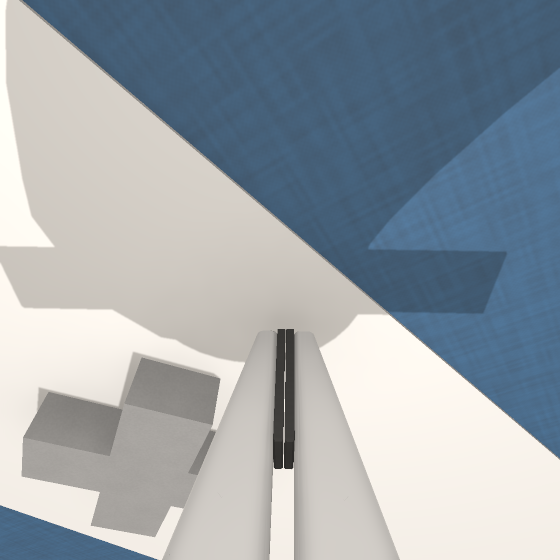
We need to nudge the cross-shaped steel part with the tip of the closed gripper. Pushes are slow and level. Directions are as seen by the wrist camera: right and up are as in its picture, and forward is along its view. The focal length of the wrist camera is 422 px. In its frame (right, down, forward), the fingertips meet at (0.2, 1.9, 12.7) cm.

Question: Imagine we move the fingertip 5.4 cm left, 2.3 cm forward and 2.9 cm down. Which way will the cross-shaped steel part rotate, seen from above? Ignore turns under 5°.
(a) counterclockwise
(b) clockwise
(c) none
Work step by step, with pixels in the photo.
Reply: The push goes from (285, 343) to (134, 413).
In the photo, it goes mostly left.
The center of mass is at (149, 459). Projected to the push's height, it's at (150, 454).
The push's line passes above the center of mass.
Pushing left, above the center of mass, turns it counterclockwise.
Answer: a

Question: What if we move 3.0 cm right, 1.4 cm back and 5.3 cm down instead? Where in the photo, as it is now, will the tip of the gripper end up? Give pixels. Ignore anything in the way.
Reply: (396, 549)
